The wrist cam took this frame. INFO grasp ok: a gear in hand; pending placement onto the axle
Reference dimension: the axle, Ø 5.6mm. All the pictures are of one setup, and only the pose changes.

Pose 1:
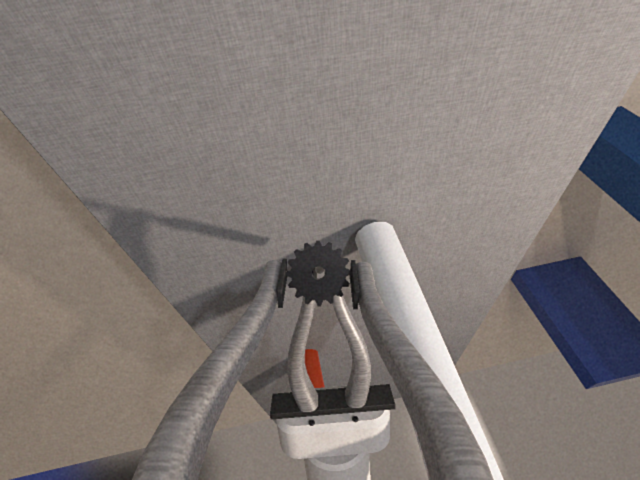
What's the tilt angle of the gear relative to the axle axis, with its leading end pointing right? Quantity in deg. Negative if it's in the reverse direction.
0
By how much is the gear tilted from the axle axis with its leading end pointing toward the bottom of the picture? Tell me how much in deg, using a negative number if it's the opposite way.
0
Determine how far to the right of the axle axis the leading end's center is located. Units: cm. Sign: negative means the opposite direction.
-0.08
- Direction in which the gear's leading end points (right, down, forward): [0.00, 0.01, 1.00]
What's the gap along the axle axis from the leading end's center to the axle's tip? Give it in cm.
Can't tell exactly when looking along the axis: about 2.00 to 4.00 cm. A look from the side would help.

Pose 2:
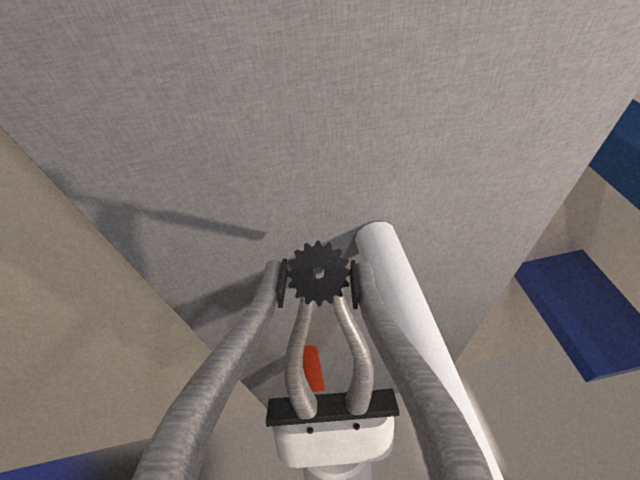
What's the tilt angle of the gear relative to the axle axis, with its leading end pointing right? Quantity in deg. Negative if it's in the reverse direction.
0
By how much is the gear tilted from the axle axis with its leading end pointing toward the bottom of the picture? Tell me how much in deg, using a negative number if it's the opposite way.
0
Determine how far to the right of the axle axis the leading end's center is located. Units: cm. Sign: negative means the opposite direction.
0.00
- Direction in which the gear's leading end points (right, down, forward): [0.00, -0.02, 1.00]
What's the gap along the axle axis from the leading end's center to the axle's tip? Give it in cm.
Can't tell exactly when looking along the axis: about 0.20 to 2.00 cm. A look from the side would help.

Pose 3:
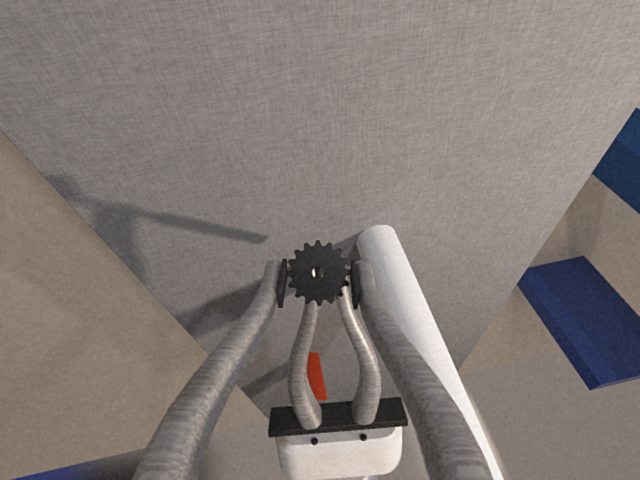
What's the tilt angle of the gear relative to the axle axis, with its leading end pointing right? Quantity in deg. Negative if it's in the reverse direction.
0
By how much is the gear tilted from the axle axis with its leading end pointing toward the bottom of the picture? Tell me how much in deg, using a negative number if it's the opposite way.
+1
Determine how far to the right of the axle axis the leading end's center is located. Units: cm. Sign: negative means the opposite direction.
-0.35
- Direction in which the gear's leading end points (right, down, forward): [0.00, 0.02, 1.00]
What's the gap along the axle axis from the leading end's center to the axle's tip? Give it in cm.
Can't tell exactly when looking along the axis: about 0.00 to 1.10 cm. A look from the side would help.

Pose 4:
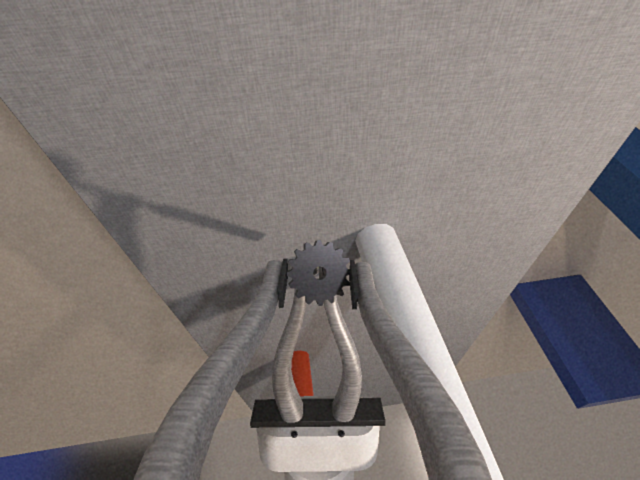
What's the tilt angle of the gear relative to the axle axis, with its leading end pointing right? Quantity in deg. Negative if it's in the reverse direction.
-8
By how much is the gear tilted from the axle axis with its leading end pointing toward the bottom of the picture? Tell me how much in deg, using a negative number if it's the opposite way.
+1
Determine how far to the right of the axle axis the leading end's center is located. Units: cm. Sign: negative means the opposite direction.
+0.23
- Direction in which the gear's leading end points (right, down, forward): [-0.15, 0.02, 0.99]
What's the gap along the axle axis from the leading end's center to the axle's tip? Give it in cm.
Can't tell exactly when looking along the axis: about 0.20 to 2.10 cm. A look from the side would help.
